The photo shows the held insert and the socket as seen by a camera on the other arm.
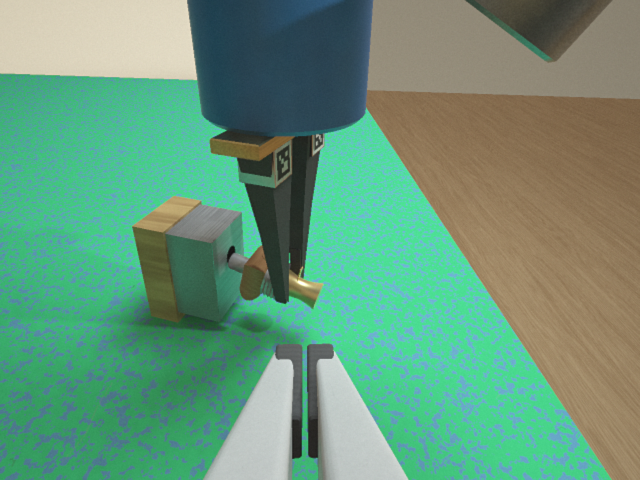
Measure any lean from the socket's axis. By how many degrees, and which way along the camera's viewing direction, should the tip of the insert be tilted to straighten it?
7° away from the camera

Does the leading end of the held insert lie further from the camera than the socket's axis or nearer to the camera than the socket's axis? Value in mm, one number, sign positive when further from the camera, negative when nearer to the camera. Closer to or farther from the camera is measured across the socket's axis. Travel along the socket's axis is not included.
-1.7

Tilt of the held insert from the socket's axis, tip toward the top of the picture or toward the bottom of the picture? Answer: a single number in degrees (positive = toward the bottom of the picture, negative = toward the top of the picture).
-11

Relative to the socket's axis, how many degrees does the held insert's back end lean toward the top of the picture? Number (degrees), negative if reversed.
-11
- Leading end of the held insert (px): x=231, y=260
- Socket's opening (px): x=231, y=254
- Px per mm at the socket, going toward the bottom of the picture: 1.7
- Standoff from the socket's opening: 1.7 mm
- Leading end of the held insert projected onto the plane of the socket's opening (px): x=228, y=259
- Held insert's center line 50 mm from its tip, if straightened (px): x=315, y=277
